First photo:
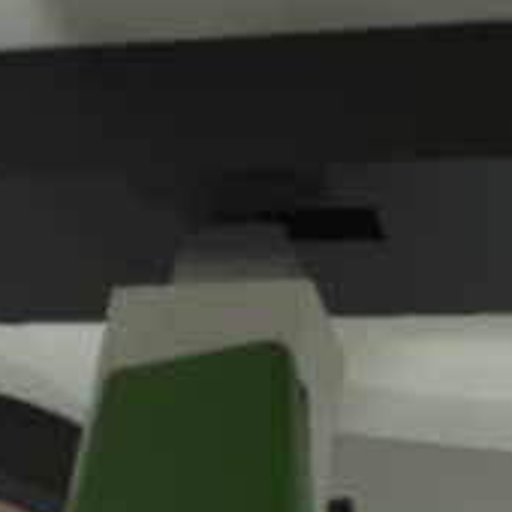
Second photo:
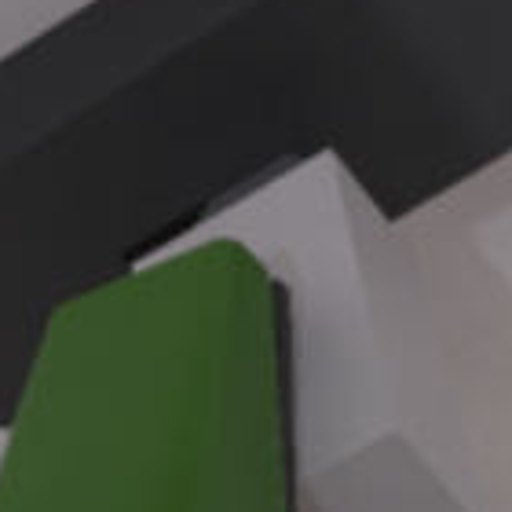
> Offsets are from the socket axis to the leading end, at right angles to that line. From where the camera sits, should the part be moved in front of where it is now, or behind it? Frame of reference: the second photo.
behind

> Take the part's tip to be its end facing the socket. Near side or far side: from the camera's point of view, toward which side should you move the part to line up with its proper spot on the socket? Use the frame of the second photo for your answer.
Far side

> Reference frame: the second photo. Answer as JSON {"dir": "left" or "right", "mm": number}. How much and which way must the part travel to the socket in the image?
{"dir": "left", "mm": 6}
